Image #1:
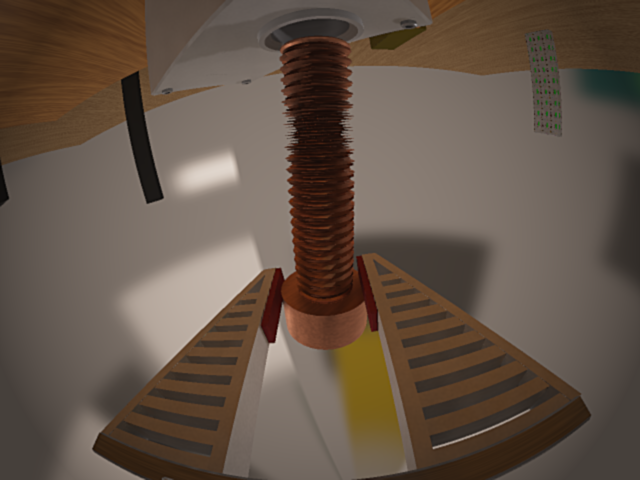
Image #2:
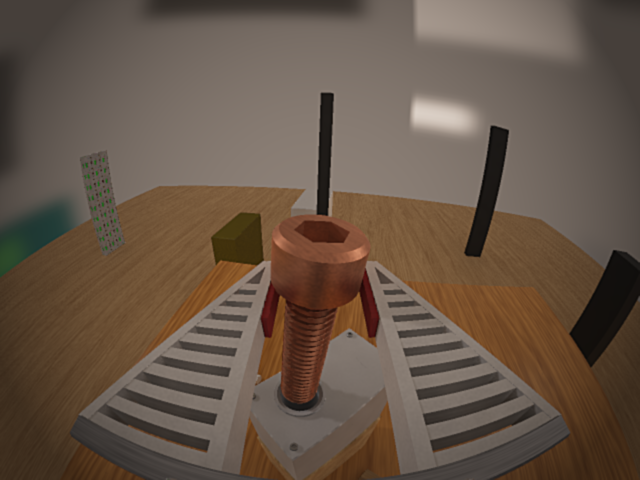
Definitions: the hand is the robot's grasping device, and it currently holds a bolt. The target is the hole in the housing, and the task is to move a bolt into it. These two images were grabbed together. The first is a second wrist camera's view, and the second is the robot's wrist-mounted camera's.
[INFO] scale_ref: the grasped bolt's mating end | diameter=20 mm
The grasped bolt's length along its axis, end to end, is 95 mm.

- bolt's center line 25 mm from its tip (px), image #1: (318, 130)
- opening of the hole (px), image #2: (299, 393)
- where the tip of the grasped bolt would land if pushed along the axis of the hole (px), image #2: (298, 391)
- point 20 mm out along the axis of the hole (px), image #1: (321, 103)
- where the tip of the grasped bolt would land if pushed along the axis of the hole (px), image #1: (313, 38)
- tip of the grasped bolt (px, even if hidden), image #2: (298, 388)
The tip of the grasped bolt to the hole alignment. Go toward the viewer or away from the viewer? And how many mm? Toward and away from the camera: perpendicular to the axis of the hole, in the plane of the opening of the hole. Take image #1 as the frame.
1.3 mm toward
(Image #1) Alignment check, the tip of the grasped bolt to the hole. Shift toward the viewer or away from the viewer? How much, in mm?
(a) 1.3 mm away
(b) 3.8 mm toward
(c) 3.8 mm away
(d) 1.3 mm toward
d
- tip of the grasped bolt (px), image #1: (315, 46)
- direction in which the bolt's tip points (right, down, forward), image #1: [-0.04, -0.90, -0.43]
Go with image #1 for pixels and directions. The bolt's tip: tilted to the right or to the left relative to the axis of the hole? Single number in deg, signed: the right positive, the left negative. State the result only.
6
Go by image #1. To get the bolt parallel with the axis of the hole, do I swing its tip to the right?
no
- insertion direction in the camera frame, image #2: [-0.04, 0.90, 0.44]
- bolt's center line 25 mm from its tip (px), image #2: (302, 364)
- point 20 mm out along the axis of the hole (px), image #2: (298, 374)
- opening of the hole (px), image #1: (311, 37)
